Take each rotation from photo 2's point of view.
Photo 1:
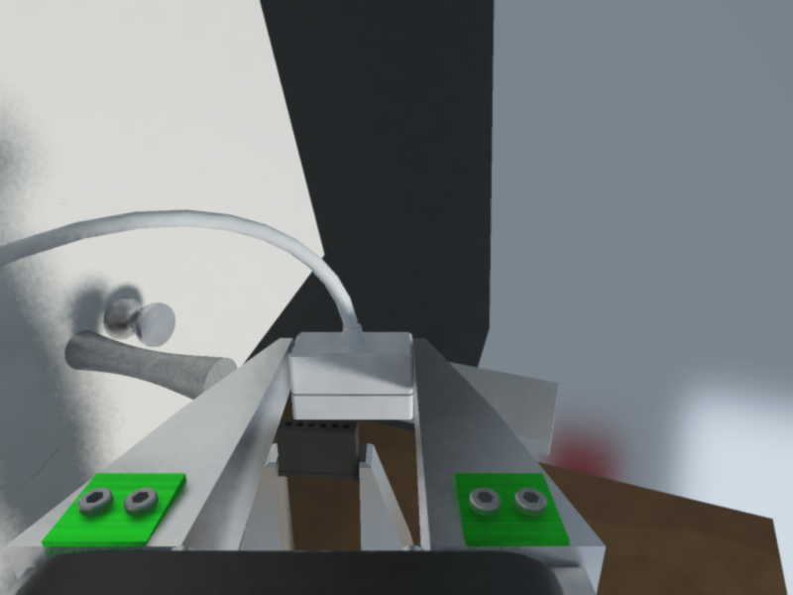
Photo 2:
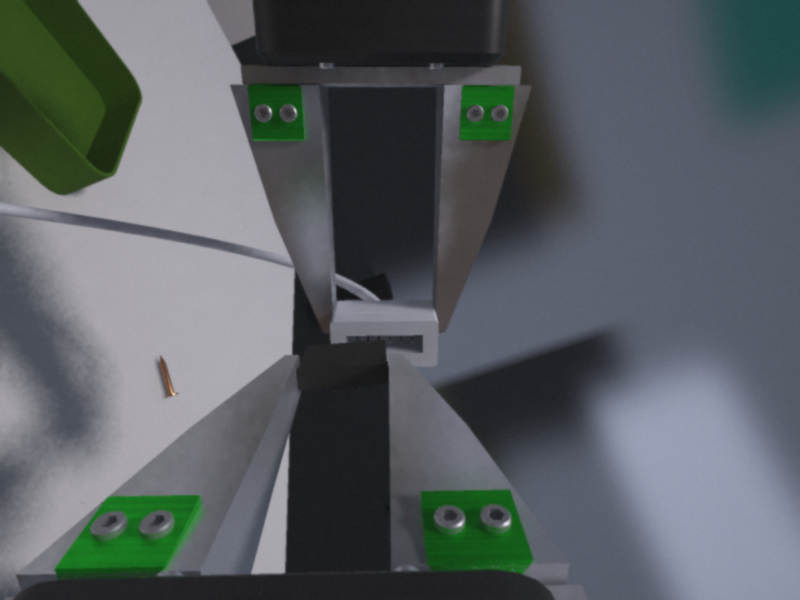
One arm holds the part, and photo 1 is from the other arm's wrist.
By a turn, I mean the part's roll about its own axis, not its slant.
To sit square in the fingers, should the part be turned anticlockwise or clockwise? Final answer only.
Clockwise
